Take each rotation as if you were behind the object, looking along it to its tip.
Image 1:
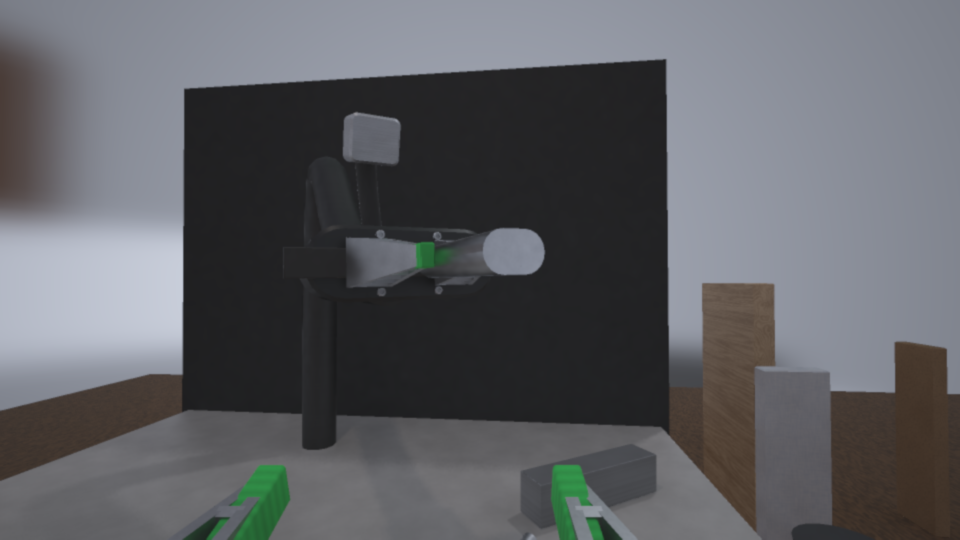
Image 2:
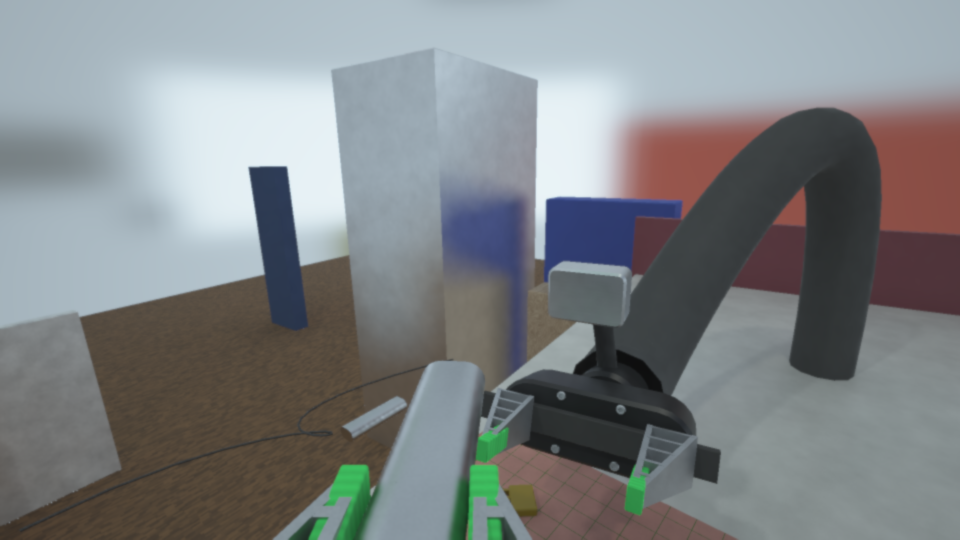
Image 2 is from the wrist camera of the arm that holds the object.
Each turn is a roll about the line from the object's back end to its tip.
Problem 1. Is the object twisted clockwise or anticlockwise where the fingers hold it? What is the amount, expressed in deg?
0°
